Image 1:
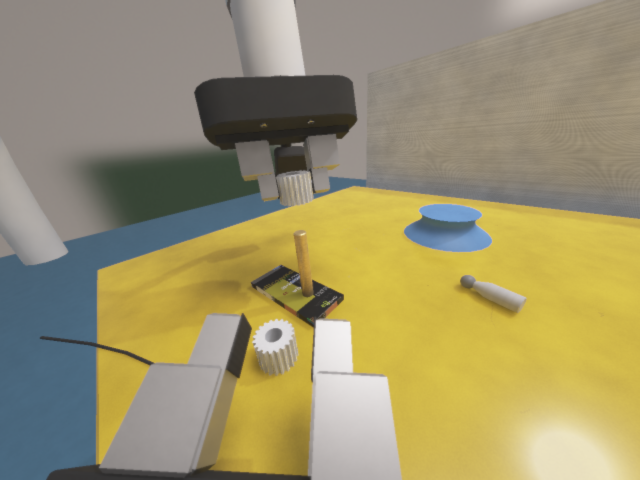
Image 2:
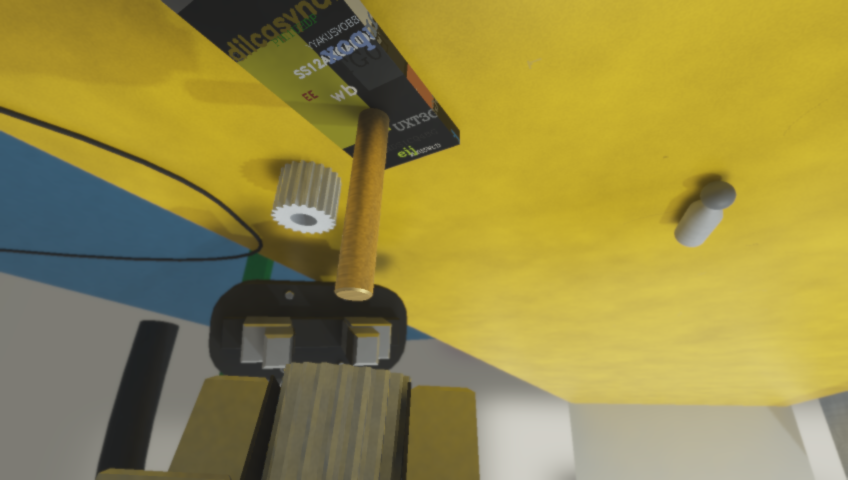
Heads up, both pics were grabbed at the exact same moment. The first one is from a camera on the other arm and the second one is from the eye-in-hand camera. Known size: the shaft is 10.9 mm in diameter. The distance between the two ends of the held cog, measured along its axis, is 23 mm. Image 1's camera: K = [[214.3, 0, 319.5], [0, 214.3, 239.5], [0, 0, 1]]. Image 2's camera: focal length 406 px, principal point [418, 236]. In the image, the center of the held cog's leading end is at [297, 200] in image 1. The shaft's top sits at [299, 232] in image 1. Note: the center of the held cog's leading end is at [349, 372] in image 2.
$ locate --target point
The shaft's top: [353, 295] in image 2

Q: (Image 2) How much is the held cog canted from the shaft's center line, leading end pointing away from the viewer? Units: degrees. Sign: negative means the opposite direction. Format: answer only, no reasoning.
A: -0.5

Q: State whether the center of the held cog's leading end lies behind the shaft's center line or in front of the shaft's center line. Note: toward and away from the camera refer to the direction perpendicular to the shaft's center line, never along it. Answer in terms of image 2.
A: In front

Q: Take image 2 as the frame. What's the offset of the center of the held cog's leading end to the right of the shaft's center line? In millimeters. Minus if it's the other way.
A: 1.2

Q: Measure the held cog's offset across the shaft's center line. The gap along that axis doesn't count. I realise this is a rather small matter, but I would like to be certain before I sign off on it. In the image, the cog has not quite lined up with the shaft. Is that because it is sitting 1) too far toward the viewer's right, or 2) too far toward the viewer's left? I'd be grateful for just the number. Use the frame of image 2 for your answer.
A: 1
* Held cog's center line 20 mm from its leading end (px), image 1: [293, 177]
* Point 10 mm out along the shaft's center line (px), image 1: [298, 221]
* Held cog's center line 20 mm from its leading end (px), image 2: [334, 472]
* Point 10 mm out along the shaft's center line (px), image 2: [349, 330]
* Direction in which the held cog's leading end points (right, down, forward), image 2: [0.08, -0.90, 0.43]
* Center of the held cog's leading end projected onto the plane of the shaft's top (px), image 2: [359, 279]
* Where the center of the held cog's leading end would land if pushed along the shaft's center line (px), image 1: [300, 225]

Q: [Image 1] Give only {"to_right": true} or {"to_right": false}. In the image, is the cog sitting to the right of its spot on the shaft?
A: {"to_right": true}

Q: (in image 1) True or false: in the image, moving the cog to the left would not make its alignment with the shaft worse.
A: True
